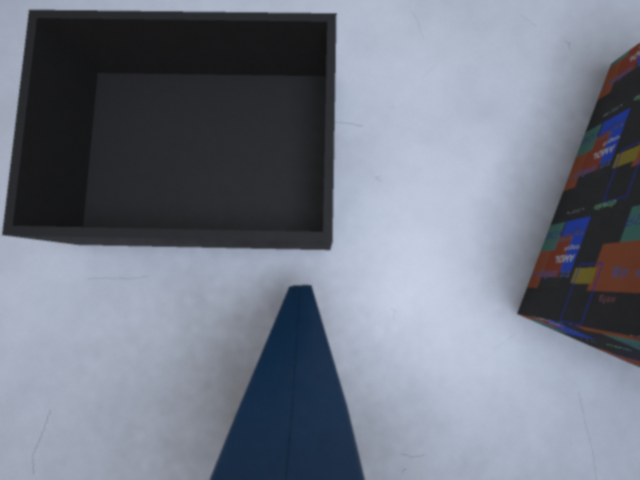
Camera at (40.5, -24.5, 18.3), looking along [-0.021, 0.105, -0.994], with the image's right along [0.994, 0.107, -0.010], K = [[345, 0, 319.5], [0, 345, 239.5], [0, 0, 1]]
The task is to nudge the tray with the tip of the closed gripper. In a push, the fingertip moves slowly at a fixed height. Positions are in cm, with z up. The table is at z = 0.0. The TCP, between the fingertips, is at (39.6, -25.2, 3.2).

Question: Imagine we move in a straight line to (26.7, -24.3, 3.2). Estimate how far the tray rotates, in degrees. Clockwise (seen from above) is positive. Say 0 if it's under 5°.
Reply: 0

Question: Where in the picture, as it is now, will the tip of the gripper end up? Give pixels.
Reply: (15, 239)
